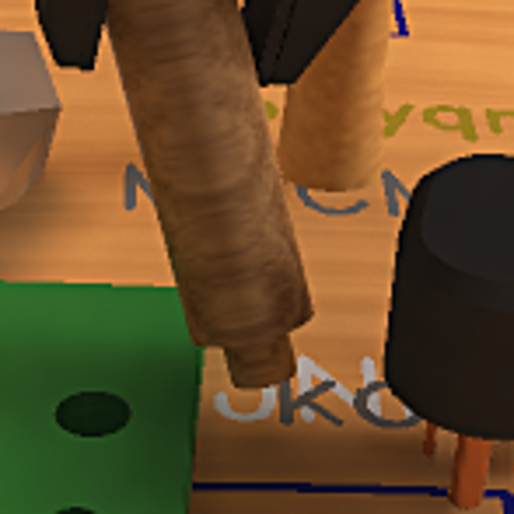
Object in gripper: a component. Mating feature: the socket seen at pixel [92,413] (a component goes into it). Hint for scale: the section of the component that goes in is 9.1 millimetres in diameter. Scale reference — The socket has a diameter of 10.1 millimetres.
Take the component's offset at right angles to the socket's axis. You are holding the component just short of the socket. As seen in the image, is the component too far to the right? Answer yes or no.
Yes
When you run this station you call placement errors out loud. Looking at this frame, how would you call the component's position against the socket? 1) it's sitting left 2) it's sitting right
2
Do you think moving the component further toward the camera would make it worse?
No
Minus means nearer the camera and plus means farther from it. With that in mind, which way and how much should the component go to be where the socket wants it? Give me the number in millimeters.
-6 mm
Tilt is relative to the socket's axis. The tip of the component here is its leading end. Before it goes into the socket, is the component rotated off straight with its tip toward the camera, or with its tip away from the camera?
It's rotated with its tip toward the camera.
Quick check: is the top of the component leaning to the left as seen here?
Yes.
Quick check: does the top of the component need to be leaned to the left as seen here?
No.
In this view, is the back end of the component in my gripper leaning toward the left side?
Yes
